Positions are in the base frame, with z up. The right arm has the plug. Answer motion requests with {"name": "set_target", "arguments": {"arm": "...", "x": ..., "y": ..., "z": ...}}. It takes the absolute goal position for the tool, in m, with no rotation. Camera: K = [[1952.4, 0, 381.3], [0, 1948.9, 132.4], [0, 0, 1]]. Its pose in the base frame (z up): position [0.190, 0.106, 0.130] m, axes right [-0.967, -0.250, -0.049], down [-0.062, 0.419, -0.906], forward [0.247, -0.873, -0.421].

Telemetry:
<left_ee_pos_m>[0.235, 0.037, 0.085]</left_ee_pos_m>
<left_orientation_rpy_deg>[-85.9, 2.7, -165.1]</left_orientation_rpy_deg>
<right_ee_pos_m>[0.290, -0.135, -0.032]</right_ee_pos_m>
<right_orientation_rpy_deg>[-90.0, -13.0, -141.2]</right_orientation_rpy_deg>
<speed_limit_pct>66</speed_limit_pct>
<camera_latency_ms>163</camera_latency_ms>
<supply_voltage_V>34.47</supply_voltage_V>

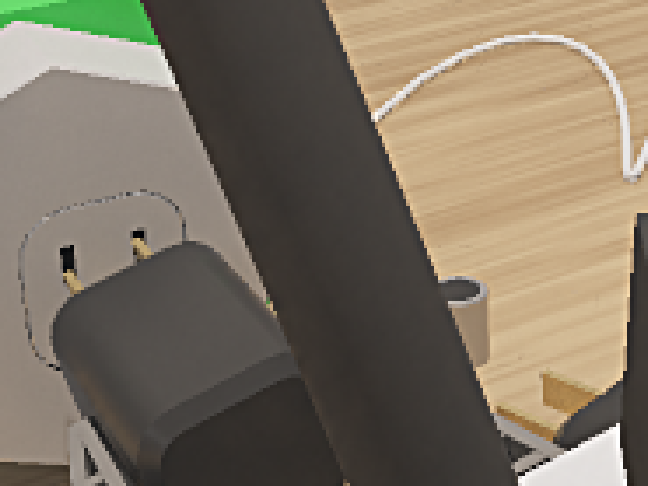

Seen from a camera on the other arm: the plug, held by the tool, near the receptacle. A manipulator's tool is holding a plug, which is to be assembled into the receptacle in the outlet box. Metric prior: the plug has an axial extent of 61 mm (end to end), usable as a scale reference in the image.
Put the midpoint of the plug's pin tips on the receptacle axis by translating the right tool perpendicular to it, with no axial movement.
{"name": "set_target", "arguments": {"arm": "right", "x": 0.290, "y": -0.135, "z": -0.032}}
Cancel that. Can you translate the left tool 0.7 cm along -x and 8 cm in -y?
{"name": "set_target", "arguments": {"arm": "left", "x": 0.228, "y": -0.043, "z": 0.085}}
